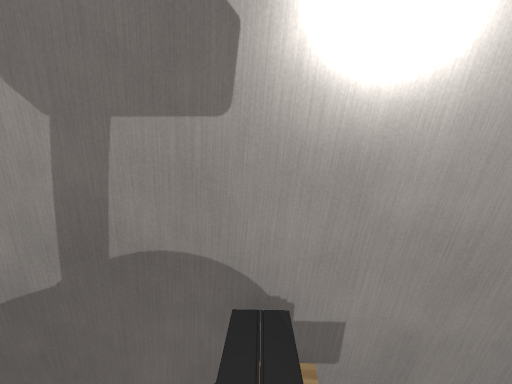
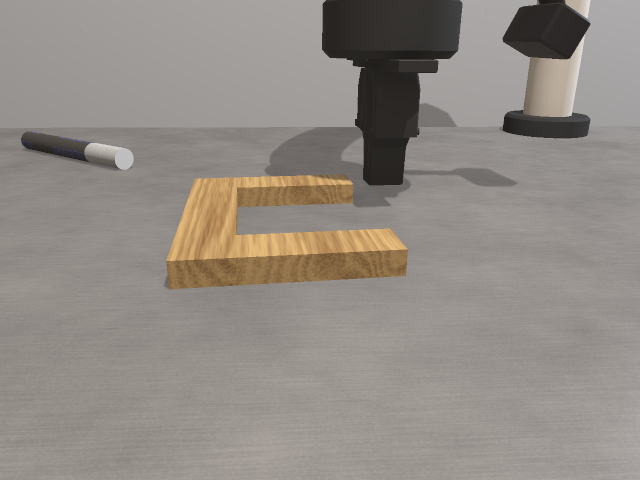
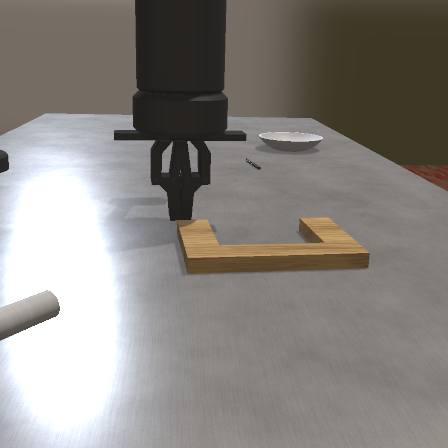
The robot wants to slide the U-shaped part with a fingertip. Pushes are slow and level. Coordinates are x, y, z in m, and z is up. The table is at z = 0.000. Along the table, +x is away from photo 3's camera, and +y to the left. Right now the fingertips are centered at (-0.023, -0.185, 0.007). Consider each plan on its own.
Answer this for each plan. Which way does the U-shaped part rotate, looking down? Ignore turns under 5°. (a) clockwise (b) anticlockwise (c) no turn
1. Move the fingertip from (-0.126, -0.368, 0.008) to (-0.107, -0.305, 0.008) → c
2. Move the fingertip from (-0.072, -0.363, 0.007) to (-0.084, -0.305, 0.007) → c
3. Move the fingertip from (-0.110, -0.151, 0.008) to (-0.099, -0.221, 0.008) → c
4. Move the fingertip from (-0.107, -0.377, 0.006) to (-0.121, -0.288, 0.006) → a
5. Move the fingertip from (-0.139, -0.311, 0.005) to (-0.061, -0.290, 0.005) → b
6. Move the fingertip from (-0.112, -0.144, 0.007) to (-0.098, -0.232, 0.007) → c
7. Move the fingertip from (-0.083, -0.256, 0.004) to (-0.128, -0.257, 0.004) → c
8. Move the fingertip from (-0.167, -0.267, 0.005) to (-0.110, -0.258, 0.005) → c
